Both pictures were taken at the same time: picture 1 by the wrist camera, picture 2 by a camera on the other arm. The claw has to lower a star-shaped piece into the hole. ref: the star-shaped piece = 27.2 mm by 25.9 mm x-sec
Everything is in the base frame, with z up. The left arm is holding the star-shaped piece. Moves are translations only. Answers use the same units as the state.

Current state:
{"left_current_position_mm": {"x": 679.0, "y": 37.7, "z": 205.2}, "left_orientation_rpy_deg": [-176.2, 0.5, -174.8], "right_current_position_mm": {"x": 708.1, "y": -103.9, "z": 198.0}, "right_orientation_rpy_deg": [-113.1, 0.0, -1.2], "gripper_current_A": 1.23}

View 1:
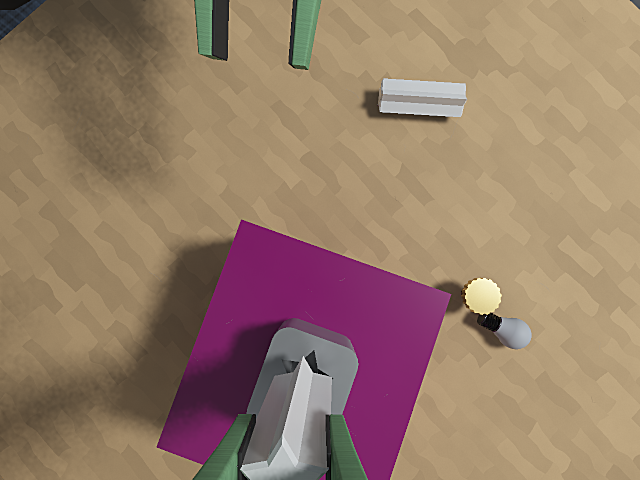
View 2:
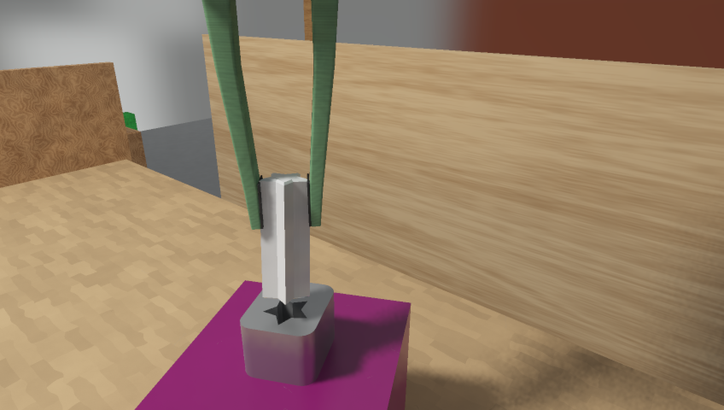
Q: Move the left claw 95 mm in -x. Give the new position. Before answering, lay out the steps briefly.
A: Now at {"x": 679.0, "y": 37.7, "z": 205.2}
Move by {"x": -95.0, "y": 0.0, "z": 0.0}
x: 679.0 - 95.0 = 584.0
y: 37.7 + 0.0 = 37.7
z: 205.2 + 0.0 = 205.2
Answer: {"x": 584.0, "y": 37.7, "z": 205.2}
